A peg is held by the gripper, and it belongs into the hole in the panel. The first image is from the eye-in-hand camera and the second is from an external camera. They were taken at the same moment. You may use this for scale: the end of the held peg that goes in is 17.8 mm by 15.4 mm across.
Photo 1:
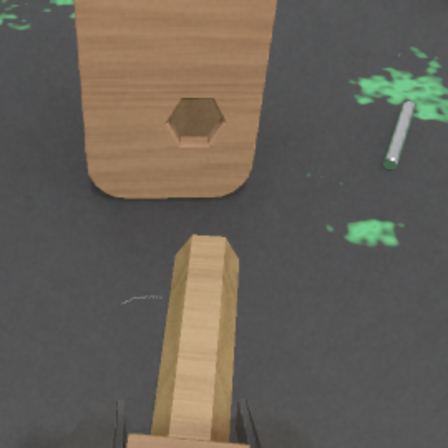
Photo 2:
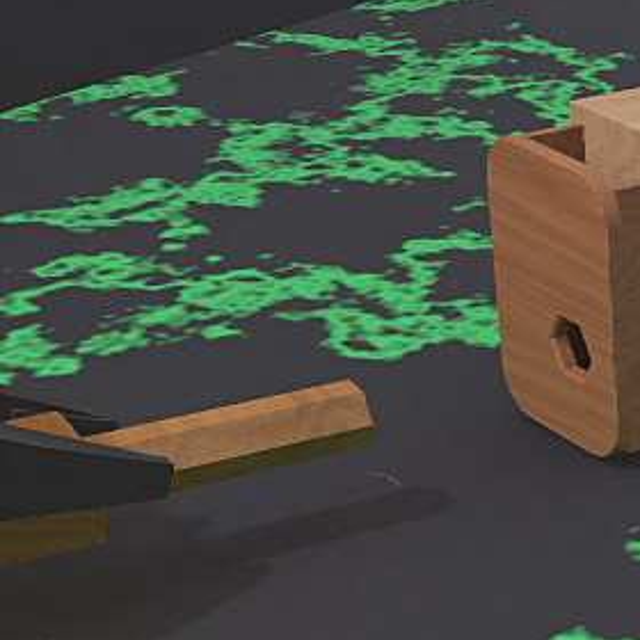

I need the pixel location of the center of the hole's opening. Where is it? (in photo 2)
x=570, y=349

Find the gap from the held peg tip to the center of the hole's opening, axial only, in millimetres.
63.6

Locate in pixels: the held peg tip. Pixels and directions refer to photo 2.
x=361, y=412

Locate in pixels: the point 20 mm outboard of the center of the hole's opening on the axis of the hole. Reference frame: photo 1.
x=199, y=159

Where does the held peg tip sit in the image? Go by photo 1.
x=207, y=256

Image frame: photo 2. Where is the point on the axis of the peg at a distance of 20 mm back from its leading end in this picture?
x=285, y=429

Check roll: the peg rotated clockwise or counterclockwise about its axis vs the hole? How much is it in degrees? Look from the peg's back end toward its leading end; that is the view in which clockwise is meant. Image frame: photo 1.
1° counterclockwise

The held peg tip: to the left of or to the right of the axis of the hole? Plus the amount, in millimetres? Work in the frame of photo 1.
0.1 mm left

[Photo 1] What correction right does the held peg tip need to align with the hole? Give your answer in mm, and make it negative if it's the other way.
0.1

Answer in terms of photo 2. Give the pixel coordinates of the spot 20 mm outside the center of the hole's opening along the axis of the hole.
x=507, y=367

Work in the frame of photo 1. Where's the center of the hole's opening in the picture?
x=195, y=123

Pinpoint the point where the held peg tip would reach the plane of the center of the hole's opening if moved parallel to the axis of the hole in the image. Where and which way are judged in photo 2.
x=570, y=352

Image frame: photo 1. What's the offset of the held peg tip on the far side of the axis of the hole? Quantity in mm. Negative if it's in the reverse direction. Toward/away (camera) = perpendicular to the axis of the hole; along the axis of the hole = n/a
1.0

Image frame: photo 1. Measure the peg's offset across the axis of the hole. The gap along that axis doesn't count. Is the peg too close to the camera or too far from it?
Too far

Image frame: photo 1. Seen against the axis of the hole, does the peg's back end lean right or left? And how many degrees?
7° left

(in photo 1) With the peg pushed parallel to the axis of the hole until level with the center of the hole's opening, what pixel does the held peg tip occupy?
x=195, y=126

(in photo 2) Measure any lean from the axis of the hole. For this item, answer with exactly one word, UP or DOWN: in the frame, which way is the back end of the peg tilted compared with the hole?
UP

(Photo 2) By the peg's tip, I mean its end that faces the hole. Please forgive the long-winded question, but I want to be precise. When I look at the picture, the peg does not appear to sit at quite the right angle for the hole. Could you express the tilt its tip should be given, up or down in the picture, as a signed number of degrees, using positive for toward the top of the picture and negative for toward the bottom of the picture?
+3°
